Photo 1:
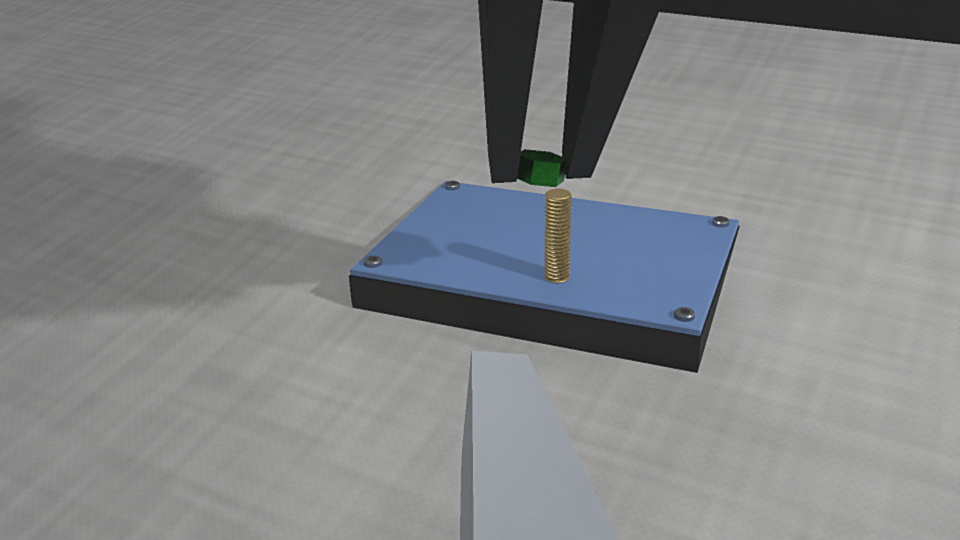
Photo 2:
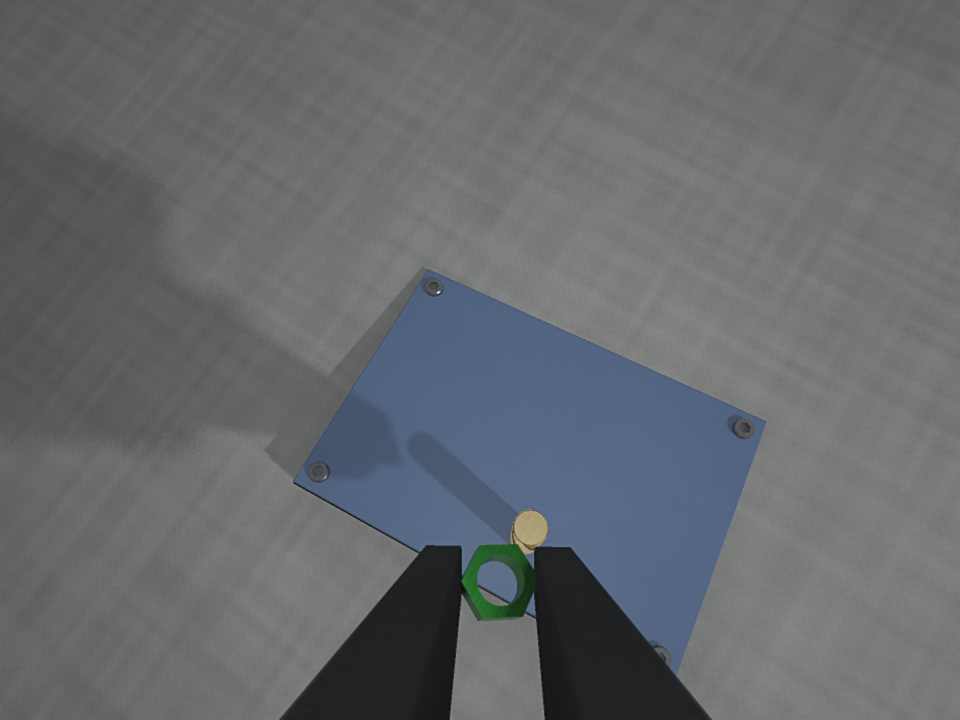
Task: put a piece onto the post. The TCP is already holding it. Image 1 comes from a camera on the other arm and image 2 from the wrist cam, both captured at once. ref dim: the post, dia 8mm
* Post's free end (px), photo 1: [558, 193]
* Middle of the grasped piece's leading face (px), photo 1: [538, 179]
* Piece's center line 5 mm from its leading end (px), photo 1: [541, 162]
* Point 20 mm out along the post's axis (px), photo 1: [559, 129]
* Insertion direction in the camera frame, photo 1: [0.02, 0.88, 0.47]
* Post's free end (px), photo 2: [530, 527]
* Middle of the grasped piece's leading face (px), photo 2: [494, 584]
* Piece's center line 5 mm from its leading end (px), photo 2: [499, 581]
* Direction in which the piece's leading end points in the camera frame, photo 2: [-0.15, 0.47, 0.87]
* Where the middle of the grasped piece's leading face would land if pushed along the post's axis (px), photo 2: [495, 585]
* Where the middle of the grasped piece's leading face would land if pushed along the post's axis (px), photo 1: [538, 211]

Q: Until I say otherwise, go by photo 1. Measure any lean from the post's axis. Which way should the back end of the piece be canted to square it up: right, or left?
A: It should be canted left.

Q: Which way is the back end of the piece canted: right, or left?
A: It's canted right.

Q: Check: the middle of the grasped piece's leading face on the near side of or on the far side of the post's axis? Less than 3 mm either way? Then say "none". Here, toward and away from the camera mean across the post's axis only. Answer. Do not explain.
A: Near side

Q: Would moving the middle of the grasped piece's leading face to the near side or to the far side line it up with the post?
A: Far side

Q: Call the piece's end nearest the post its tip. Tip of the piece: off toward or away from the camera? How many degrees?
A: Toward, 8.2°

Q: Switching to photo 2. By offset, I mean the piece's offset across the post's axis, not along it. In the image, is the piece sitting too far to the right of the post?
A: No

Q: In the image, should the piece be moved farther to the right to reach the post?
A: Yes
